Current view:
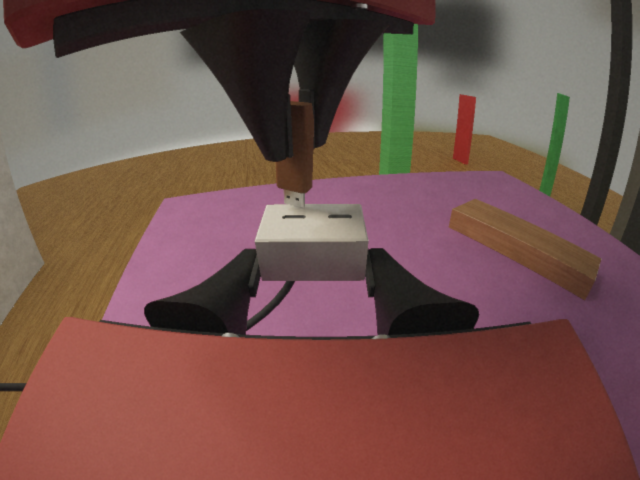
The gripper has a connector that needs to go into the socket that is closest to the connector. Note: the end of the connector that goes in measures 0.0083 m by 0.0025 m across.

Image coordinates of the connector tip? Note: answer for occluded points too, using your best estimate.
(294, 204)
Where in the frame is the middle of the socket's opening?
(293, 217)
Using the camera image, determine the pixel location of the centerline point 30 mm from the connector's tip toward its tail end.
(294, 123)
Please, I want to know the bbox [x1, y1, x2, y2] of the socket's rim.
[281, 214, 306, 219]
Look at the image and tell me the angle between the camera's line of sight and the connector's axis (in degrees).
59.6°
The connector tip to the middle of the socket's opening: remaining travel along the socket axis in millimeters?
2.2 mm
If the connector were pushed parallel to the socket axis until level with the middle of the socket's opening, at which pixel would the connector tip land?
(294, 209)
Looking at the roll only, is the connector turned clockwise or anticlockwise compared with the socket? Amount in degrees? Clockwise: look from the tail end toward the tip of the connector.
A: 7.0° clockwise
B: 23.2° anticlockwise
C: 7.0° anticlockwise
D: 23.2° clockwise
D
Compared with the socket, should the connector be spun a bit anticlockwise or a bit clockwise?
anticlockwise
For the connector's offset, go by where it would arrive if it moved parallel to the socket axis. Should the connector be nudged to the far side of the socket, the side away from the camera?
No
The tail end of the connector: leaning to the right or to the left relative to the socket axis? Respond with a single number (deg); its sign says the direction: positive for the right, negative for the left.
2.8
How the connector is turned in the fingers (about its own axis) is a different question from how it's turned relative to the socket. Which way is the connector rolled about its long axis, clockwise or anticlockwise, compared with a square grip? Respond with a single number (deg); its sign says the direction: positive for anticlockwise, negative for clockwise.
18.1
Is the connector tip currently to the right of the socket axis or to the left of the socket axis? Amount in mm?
right, 0.5 mm
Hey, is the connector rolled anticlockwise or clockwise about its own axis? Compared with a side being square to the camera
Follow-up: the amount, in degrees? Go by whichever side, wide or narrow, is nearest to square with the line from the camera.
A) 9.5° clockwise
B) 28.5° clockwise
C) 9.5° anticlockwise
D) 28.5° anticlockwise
B
